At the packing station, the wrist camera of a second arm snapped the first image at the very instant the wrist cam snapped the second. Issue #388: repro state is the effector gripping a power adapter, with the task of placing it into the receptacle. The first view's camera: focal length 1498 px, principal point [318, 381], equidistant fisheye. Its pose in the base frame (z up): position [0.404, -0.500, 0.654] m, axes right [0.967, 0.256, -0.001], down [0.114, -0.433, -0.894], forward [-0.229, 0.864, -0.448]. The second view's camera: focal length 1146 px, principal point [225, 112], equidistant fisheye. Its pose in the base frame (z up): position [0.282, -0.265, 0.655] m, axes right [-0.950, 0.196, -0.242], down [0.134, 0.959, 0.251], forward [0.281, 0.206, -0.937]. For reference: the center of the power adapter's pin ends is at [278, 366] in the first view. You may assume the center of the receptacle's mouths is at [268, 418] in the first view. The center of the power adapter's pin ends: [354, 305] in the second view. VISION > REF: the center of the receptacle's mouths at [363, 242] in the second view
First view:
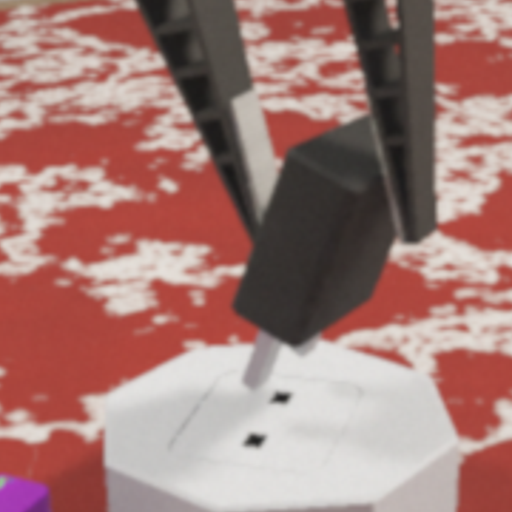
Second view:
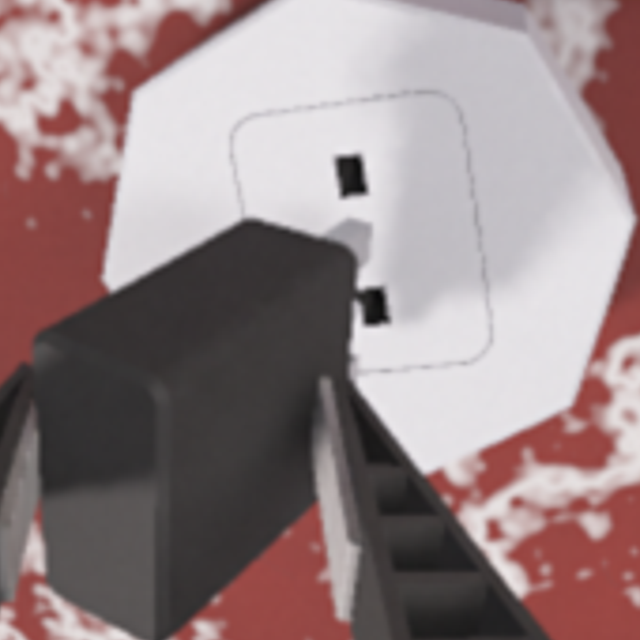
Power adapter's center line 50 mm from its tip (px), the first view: [348, 185]
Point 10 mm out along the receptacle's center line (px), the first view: [267, 380]
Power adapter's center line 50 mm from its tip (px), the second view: [149, 462]
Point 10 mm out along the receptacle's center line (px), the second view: [354, 266]
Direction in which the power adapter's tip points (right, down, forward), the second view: [0.56, -0.24, 0.79]
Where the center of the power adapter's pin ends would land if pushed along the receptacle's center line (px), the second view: [364, 278]
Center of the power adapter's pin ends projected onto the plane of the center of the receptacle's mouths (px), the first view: [278, 407]
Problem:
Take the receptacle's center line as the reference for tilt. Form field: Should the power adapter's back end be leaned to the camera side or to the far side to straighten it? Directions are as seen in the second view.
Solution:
The back end should be leaned 7° to the camera side.
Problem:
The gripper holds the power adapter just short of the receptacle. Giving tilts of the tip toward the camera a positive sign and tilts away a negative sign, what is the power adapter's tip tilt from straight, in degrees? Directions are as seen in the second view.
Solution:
+7°
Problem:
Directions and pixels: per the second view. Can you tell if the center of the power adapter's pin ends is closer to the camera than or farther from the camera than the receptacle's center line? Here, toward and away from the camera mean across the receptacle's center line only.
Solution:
Farther
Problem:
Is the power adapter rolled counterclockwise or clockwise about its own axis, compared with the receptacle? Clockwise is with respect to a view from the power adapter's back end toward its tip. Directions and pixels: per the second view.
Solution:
Clockwise
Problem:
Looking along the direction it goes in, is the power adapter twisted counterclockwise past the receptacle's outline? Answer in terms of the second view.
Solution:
No.
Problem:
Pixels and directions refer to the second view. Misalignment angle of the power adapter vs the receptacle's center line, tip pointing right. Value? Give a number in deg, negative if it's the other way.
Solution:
19
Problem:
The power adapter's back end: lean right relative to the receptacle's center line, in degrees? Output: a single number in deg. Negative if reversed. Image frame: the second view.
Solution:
-19
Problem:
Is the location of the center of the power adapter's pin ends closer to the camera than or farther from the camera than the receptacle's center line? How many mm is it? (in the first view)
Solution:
Farther, 5 mm
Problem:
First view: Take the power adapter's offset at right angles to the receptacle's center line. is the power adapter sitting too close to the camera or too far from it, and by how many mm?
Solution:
too far from the camera, 5 mm
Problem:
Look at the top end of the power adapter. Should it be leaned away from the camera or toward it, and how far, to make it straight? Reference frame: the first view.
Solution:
Away from the camera, 9 degrees
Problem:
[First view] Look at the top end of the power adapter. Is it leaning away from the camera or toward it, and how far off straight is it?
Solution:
Toward the camera, 9 degrees
